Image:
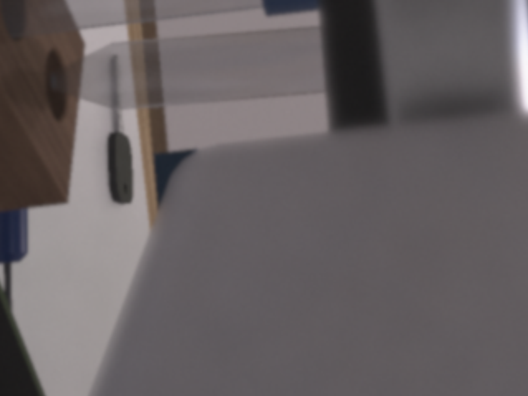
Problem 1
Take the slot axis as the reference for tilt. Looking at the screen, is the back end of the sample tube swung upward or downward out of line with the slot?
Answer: downward

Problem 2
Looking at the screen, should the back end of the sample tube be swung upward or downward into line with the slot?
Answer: upward

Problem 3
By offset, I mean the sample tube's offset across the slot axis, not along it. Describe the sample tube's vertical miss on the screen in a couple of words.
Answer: Too far up

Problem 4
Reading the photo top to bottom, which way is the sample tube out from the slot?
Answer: Toward the top

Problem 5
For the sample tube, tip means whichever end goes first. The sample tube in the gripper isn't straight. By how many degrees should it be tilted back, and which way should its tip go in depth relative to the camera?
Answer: 3°, tip away from the camera

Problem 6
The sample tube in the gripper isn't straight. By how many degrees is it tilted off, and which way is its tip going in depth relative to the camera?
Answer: 3°, tip toward the camera

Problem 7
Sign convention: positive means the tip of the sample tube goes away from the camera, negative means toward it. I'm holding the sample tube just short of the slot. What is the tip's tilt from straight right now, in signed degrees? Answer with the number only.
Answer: -3

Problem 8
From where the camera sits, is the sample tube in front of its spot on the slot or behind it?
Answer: in front

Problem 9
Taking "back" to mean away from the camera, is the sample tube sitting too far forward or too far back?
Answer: too far forward
